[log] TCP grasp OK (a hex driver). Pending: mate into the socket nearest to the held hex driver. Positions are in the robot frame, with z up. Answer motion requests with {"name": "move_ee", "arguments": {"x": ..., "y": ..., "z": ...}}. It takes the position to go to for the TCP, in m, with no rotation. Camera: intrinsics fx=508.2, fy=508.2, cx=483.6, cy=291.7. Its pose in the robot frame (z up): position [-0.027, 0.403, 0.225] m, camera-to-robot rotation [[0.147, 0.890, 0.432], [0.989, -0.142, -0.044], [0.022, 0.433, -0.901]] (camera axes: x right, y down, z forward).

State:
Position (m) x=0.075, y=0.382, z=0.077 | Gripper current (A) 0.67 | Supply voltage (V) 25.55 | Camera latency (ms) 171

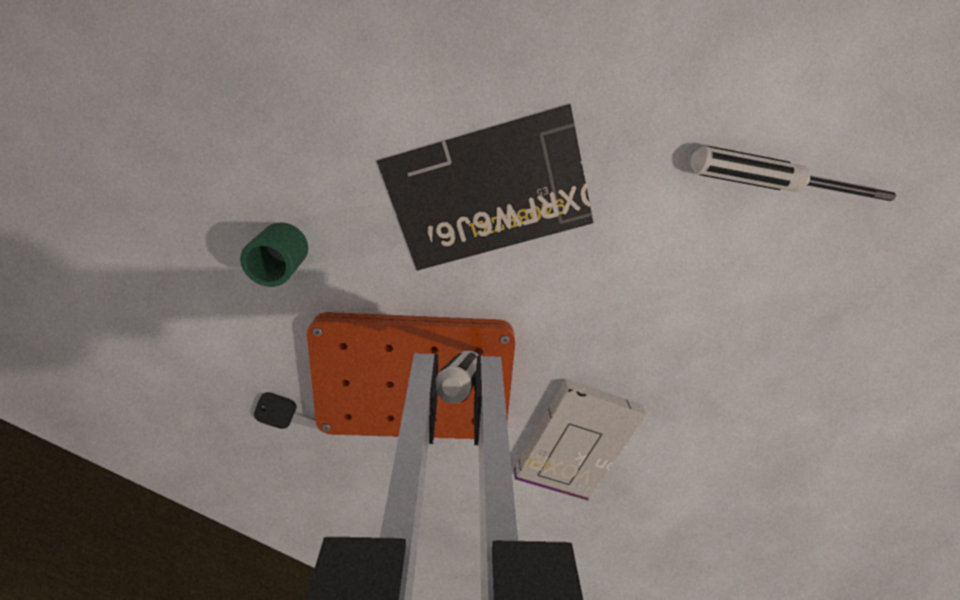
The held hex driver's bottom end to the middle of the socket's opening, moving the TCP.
{"name": "move_ee", "arguments": {"x": 0.076, "y": 0.382, "z": 0.076}}

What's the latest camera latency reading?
171 ms
